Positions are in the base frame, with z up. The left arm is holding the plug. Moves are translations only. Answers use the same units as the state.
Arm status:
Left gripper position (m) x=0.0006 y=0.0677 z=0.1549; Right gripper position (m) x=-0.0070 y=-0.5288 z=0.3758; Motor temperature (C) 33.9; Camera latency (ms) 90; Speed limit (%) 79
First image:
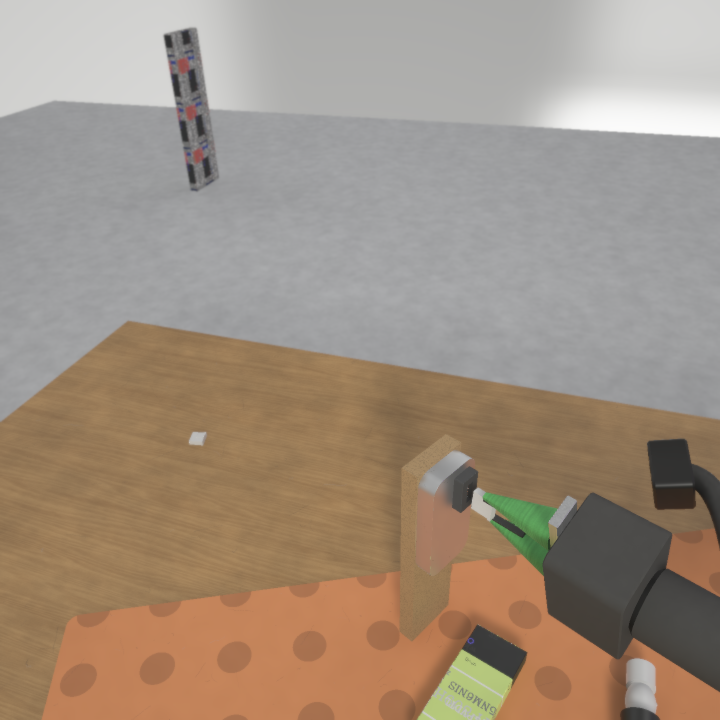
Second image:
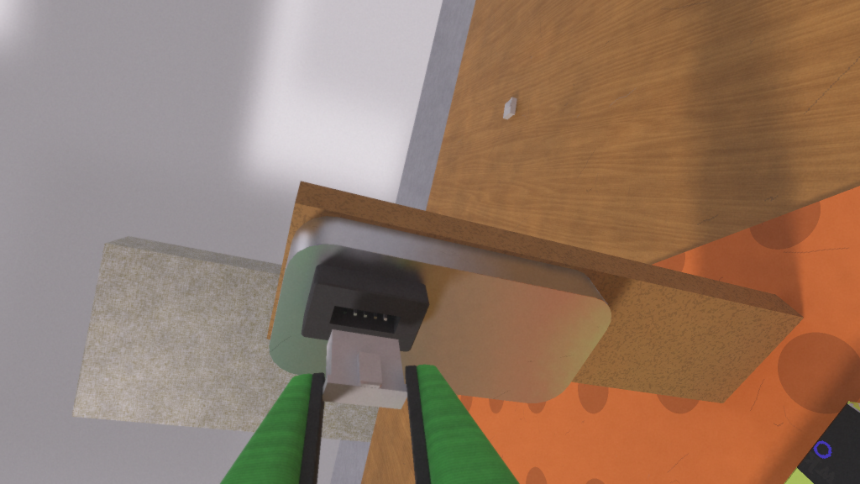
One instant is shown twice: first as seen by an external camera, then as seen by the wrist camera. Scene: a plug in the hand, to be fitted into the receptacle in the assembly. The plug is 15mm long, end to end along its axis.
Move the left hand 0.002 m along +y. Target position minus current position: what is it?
x=0.0000 y=0.0020 z=0.0000
